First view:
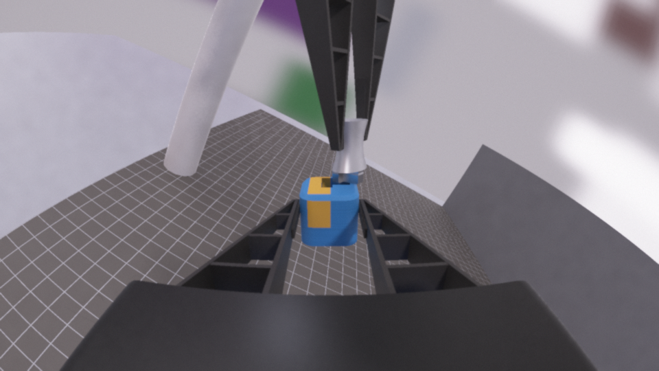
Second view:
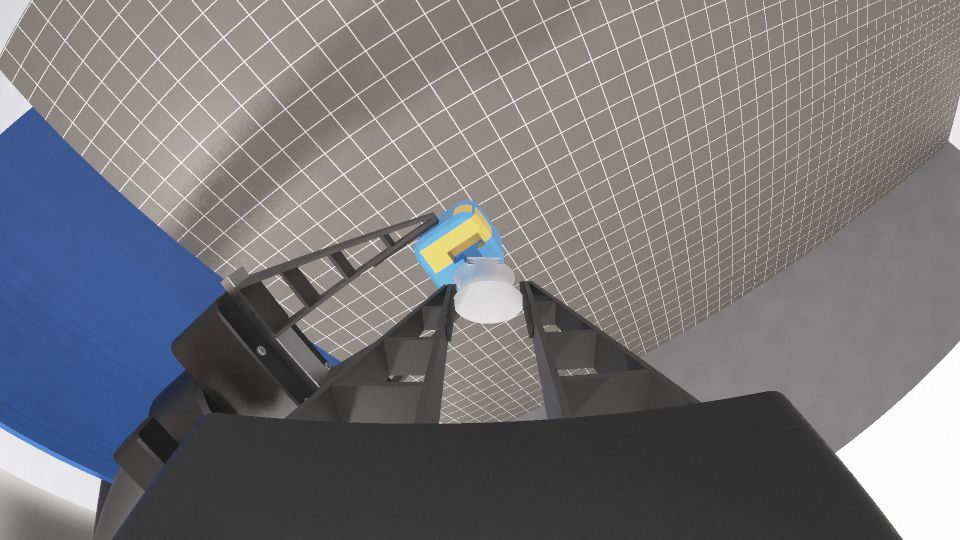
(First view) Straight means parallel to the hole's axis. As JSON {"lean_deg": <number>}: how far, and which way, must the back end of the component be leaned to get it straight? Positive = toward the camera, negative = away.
{"lean_deg": 3.5}
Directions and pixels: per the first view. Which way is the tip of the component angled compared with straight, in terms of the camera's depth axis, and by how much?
Toward the camera, 3.5°
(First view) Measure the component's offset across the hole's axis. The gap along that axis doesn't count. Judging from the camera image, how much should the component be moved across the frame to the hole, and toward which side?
7.6 mm toward the left
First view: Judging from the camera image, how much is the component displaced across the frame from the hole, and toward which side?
7.6 mm toward the right
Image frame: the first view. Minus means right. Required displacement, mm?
7.6 mm
